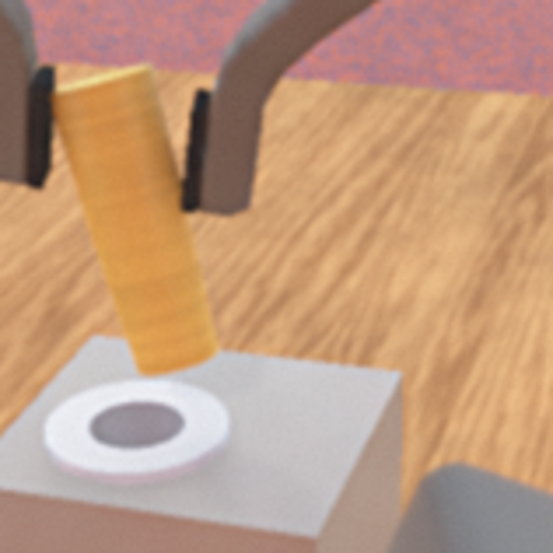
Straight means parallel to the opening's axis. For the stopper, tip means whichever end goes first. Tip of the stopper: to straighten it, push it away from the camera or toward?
Away

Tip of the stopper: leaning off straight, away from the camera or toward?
Toward

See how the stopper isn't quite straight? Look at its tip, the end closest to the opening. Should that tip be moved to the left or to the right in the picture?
Left

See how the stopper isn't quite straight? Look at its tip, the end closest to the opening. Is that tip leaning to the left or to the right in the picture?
Right

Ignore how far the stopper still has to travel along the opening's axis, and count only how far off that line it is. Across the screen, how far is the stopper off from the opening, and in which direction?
7.1 mm to the right
